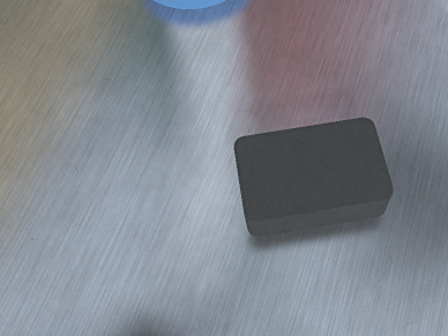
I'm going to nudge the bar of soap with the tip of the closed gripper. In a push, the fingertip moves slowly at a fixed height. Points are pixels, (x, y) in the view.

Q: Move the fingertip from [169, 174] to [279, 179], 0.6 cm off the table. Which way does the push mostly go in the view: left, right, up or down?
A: right

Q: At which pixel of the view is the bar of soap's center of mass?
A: [311, 176]

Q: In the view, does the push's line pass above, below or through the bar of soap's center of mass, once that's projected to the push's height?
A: Through it

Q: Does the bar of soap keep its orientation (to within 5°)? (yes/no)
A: yes
